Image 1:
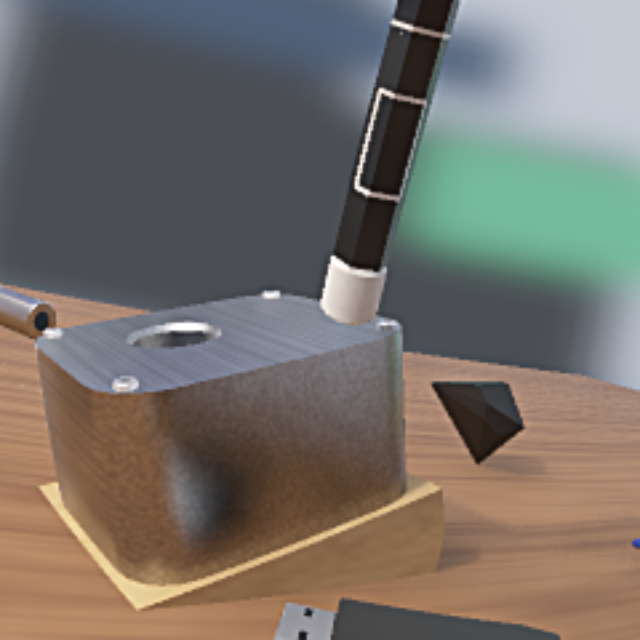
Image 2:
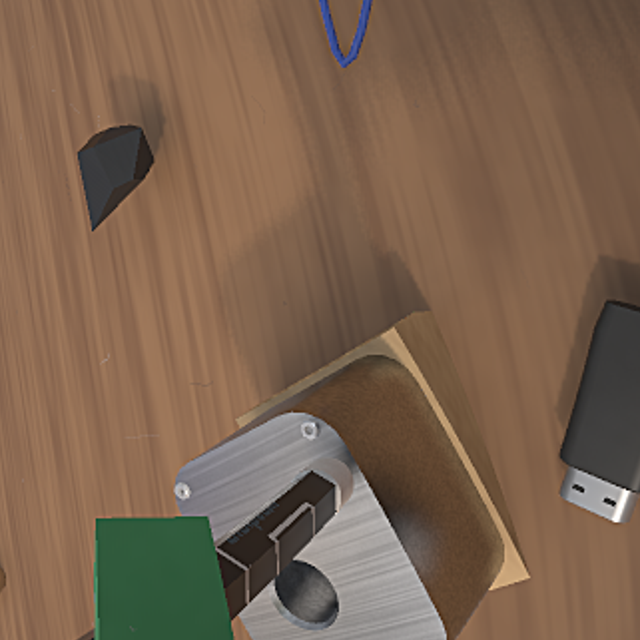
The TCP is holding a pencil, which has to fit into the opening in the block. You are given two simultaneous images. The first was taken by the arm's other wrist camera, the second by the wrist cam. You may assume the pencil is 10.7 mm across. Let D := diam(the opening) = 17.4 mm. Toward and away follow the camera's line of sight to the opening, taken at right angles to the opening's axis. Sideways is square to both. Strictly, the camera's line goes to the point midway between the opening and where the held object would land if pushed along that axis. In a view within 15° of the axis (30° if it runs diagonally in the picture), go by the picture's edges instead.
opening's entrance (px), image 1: (173, 334)
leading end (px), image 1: (347, 313)
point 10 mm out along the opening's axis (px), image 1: (169, 286)
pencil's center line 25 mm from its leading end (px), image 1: (378, 190)
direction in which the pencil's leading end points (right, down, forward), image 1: [-0.28, 0.90, 0.33]
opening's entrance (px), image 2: (302, 595)
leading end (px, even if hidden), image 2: (329, 482)
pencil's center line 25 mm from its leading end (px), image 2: (288, 520)
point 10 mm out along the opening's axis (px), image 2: (277, 618)
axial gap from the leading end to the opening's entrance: 5 mm
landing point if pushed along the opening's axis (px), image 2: (341, 471)
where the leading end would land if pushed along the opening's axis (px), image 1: (348, 339)
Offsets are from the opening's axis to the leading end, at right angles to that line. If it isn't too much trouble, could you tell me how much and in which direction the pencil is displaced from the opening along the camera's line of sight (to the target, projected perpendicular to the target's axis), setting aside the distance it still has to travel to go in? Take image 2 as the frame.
34 mm toward the camera
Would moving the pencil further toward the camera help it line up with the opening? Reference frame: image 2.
No
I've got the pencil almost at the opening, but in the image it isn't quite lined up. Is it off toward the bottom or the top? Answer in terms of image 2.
top
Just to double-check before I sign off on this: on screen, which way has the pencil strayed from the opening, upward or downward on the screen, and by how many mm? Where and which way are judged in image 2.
Upward, 14 mm
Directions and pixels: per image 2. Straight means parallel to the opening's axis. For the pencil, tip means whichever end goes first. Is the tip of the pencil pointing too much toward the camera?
No
